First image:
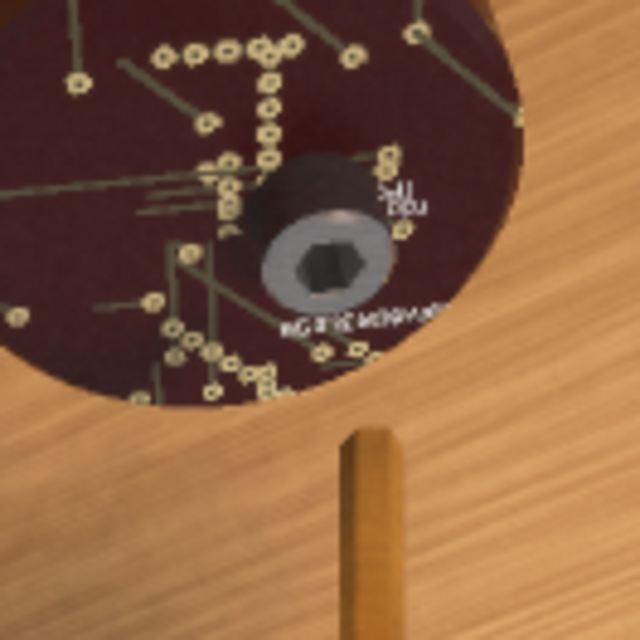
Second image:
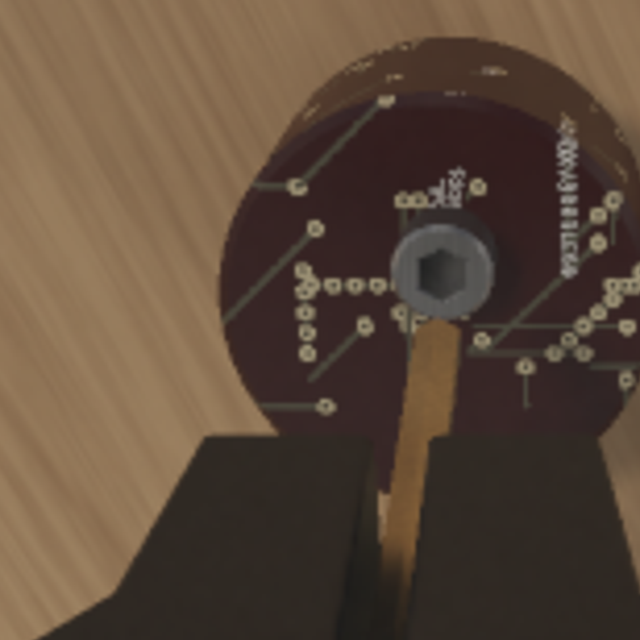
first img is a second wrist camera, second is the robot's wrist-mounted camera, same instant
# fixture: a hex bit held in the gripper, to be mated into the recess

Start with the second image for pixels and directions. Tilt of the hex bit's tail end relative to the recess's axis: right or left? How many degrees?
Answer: Right, 3 degrees

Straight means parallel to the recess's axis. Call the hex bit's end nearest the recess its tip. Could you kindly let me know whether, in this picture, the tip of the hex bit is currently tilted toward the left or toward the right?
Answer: The tip is tilted toward the left.

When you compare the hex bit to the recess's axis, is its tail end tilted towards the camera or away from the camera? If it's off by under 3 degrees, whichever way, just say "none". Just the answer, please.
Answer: Away

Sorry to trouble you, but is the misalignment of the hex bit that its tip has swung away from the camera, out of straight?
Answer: No
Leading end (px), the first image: [372, 443]
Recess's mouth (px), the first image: [330, 269]
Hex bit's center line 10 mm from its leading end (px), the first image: [372, 589]
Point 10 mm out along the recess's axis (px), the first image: [364, 399]
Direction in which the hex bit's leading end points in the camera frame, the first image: [0.00, -0.86, 0.52]
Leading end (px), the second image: [438, 337]
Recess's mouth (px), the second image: [441, 275]
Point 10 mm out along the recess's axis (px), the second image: [429, 323]
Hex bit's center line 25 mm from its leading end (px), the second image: [405, 582]
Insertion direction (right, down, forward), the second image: [0.00, -0.35, 0.94]
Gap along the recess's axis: 12.4 mm
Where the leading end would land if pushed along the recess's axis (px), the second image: [451, 275]
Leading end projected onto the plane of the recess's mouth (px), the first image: [329, 279]
